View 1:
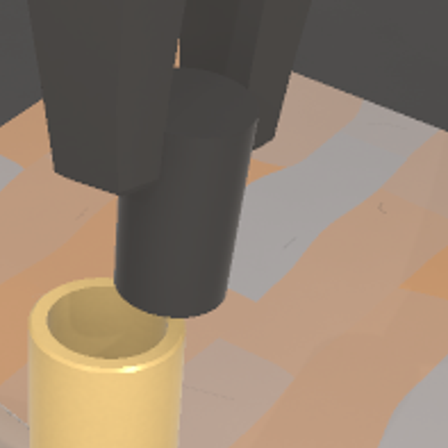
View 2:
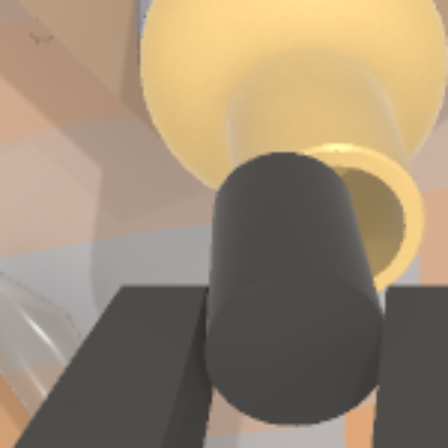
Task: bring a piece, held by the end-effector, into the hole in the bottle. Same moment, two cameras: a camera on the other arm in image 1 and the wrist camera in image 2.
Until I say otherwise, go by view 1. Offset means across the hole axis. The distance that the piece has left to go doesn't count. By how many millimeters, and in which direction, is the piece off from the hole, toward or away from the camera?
1.0 mm away from the camera

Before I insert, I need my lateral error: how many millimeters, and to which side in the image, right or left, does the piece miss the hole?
7.0 mm, right

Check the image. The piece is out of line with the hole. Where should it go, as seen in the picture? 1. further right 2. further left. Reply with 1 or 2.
2

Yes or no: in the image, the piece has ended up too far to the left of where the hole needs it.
No

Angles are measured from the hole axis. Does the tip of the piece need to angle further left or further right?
Further right

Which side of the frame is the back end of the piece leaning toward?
Right

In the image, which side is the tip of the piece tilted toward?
Left
